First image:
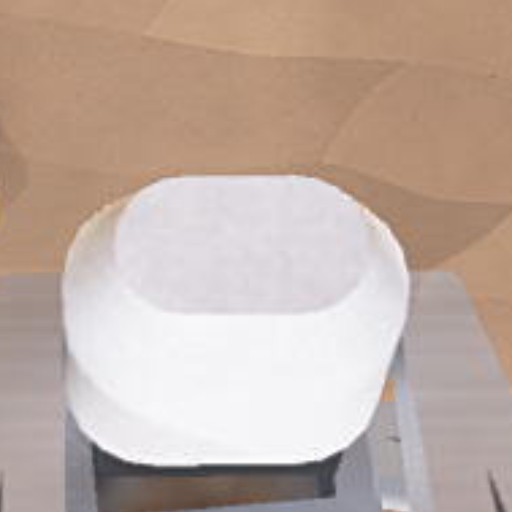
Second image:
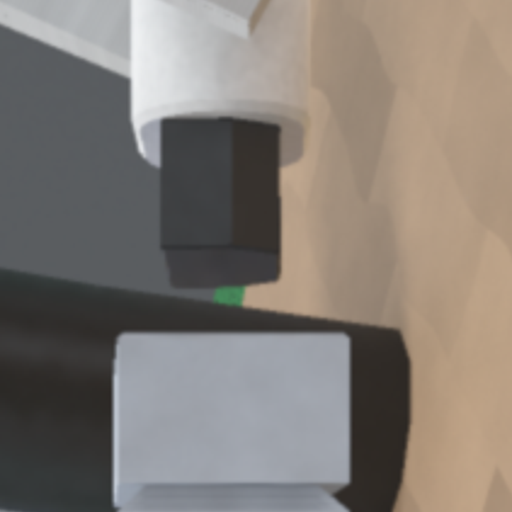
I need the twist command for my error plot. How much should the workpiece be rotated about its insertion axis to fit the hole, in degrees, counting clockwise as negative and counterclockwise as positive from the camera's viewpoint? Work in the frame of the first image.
5°

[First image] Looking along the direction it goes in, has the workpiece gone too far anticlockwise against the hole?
No
